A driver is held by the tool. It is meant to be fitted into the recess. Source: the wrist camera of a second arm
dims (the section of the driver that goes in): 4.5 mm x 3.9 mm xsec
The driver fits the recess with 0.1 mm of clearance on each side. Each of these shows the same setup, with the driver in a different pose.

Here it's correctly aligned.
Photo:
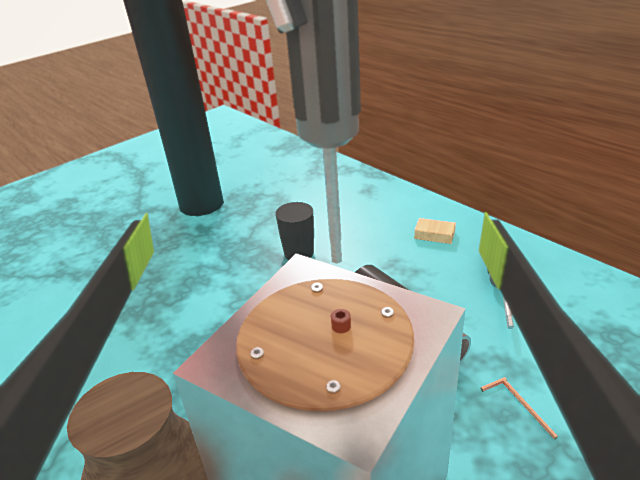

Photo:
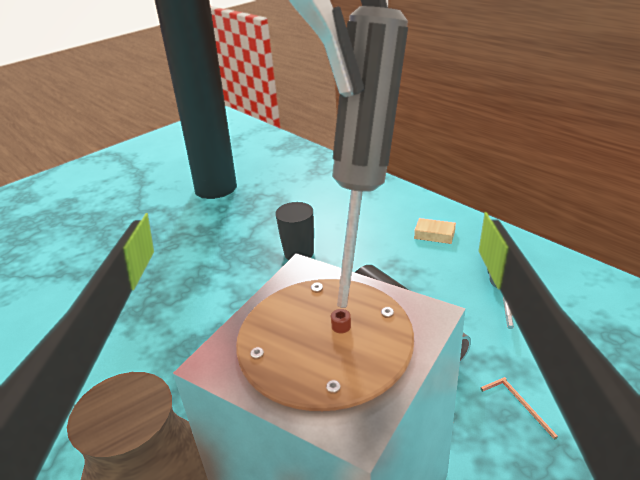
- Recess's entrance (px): (340, 314)

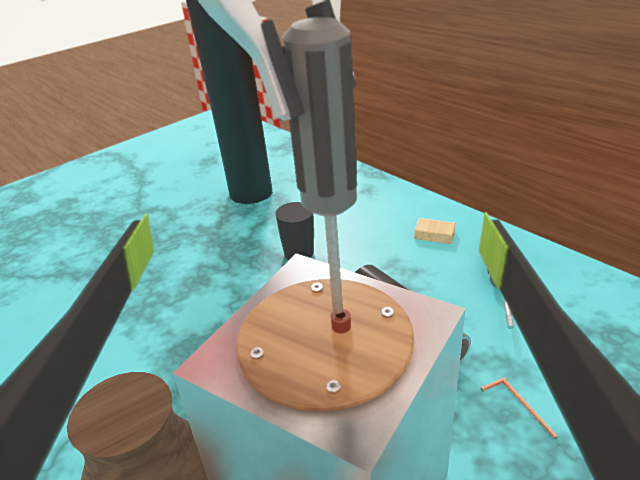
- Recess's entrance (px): (340, 314)

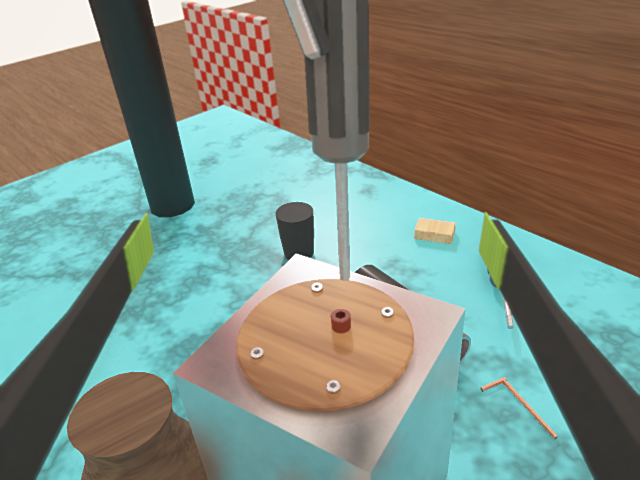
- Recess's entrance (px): (340, 314)
